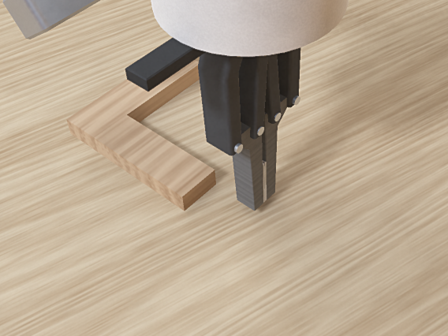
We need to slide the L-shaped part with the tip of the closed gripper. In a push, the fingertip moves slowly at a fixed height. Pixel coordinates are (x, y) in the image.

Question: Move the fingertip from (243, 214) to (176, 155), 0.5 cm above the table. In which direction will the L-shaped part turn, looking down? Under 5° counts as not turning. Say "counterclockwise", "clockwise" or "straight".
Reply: straight
